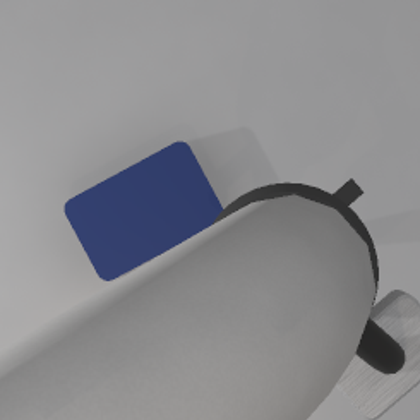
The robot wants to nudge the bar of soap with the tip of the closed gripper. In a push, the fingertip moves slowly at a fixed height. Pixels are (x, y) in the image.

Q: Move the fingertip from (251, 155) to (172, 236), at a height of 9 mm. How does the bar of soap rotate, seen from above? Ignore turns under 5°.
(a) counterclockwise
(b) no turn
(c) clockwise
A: c
